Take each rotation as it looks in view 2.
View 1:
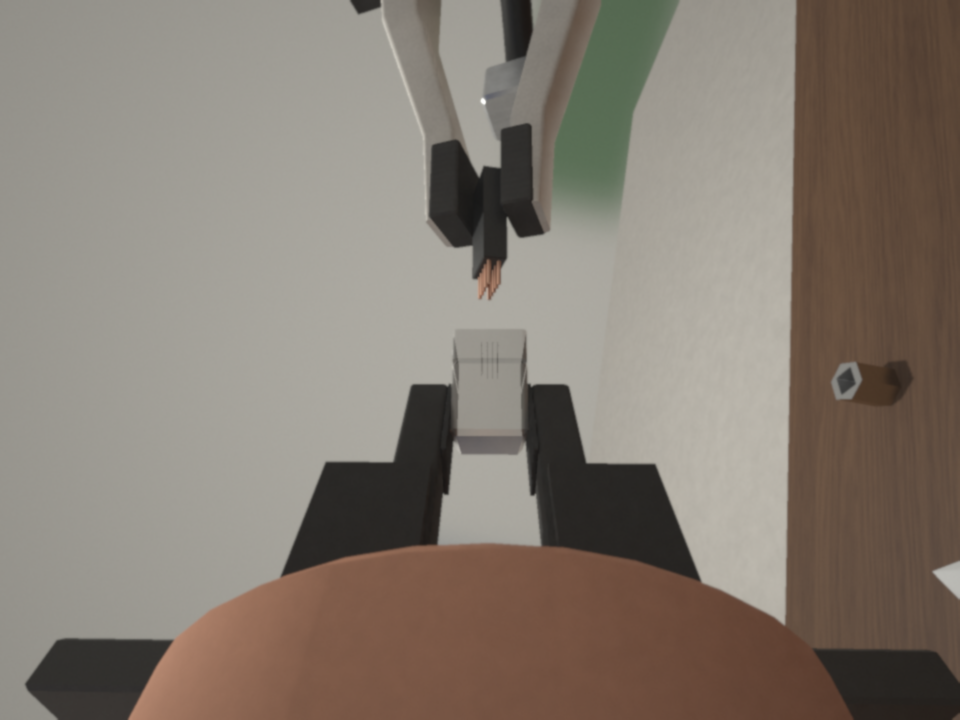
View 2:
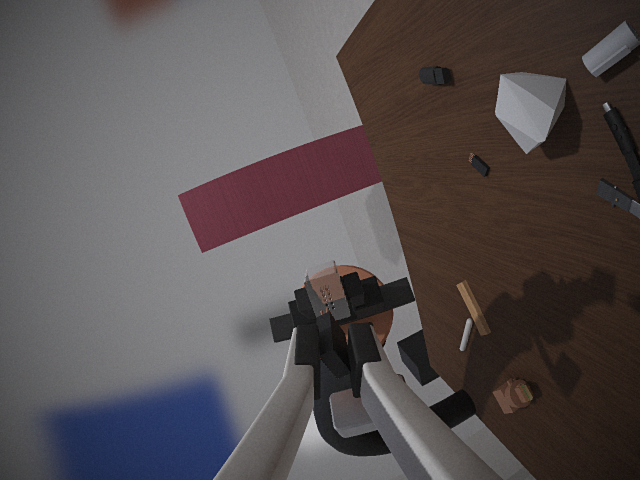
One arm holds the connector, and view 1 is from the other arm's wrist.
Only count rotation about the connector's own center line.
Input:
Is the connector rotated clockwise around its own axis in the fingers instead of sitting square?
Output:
no
